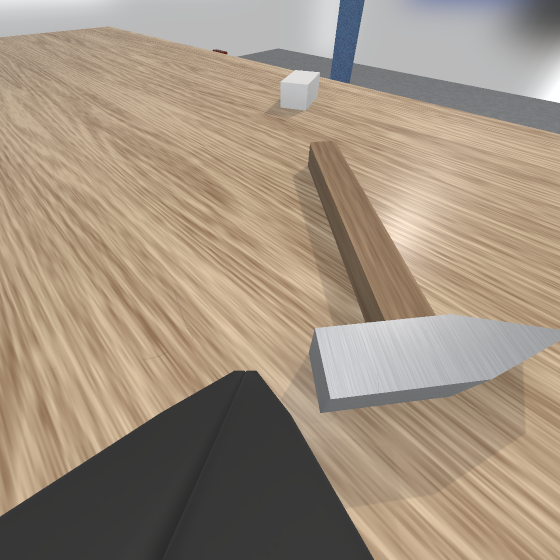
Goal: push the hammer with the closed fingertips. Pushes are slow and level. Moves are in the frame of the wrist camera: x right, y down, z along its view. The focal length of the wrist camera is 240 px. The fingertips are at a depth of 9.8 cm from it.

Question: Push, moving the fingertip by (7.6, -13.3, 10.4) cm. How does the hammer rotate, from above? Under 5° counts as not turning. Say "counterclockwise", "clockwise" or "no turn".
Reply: clockwise
